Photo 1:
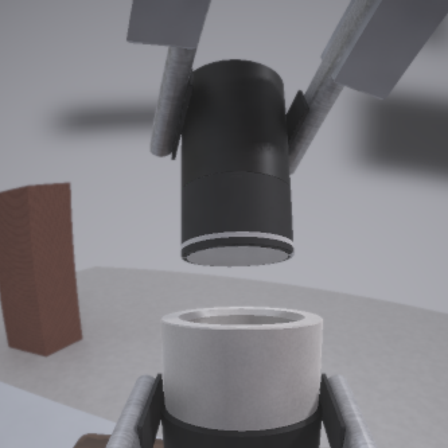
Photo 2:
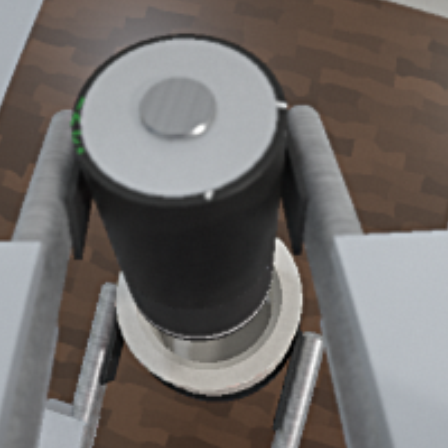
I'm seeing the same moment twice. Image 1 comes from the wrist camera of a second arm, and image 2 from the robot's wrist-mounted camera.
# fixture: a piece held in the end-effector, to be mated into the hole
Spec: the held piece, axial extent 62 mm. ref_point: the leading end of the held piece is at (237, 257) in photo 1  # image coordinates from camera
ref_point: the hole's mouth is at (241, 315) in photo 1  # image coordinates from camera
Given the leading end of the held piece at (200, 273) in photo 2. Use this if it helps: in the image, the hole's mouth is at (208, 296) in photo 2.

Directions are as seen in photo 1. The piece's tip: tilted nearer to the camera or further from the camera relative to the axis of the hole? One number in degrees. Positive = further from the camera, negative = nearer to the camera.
-10
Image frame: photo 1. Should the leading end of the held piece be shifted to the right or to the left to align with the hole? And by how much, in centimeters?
Right, 0.1 cm
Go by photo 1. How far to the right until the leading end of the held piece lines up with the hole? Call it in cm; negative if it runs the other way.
0.1
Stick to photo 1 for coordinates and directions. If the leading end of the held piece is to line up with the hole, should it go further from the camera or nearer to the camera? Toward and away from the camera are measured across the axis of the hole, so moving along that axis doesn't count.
Nearer
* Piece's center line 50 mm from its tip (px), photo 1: (233, 113)
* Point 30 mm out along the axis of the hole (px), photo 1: (241, 214)
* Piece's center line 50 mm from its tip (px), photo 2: (183, 151)
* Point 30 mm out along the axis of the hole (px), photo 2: (198, 269)
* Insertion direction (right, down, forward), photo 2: [0.09, 0.41, 0.91]
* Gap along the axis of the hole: 1.7 cm
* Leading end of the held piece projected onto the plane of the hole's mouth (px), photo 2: (205, 288)
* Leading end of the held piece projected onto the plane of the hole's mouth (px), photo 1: (237, 314)
